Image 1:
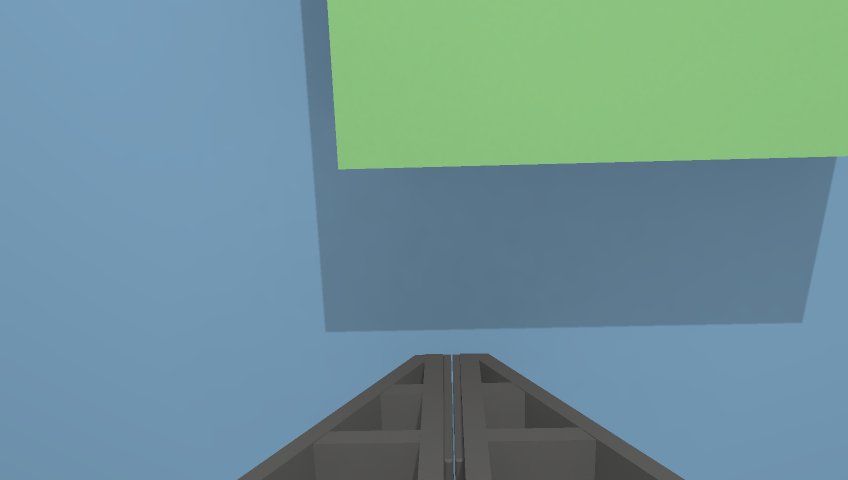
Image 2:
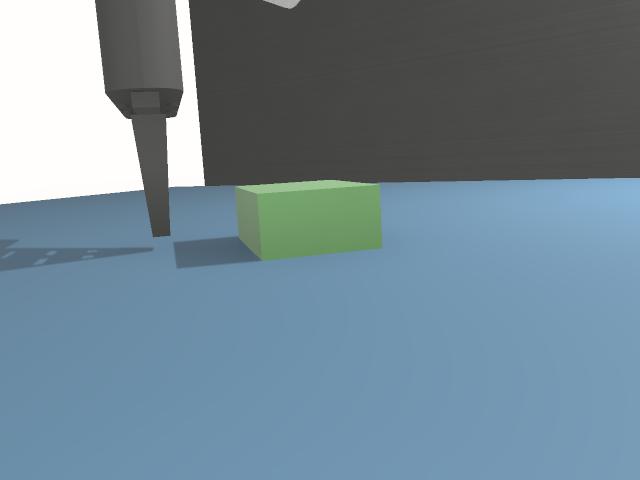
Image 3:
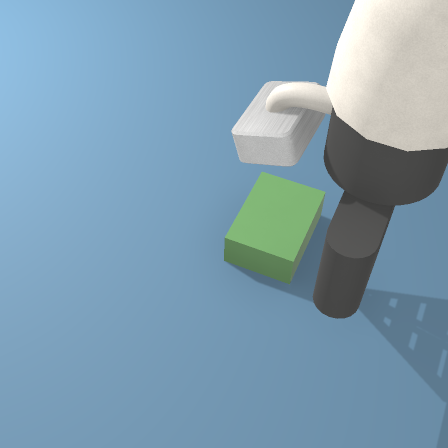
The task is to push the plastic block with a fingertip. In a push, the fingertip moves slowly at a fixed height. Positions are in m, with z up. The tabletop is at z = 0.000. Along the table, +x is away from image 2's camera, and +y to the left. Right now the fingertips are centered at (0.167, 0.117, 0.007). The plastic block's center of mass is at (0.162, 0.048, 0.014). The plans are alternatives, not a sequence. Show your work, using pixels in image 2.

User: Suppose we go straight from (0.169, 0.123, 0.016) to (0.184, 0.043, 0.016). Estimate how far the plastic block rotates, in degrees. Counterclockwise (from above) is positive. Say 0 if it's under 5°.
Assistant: Center of mass: (301, 214)
Path: (149, 217) to (311, 205)
Looking along the push, its line passes 0.021 m left of the center of mass.
Pushing on the left turns it clockwise.
Answer: -33

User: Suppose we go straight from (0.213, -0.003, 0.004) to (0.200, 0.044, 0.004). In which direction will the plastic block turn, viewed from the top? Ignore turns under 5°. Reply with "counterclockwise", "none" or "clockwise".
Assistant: Center of mass: (301, 214)
Path: (395, 216) to (312, 223)
Looking along the push, its line passes 0.036 m right of the center of mass.
Pushing on the right turns it counterclockwise.
Answer: counterclockwise

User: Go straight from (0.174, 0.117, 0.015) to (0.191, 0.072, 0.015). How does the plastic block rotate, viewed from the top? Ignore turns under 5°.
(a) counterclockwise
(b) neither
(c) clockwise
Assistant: Center of mass: (301, 214)
Path: (164, 216) to (258, 207)
Looking along the push, its line passes 0.036 m left of the center of mass.
Pushing on the left turns it clockwise.
Answer: c

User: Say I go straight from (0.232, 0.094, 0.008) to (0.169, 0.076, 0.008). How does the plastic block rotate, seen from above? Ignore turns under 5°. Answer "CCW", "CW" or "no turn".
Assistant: Center of mass: (301, 214)
Path: (230, 215) to (245, 227)
Looking along the push, its line passes 0.025 m right of the center of mass.
Pushing on the right turns it counterclockwise.
Answer: CCW

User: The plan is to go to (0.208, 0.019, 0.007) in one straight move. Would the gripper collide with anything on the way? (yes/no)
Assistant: Path of the gripper's tip: (161, 235) to (356, 214)
Height above the table: 0.007 m to 0.007 m
After 0.034 m, a finger hits the plastic block at (238, 187).
Answer: yes
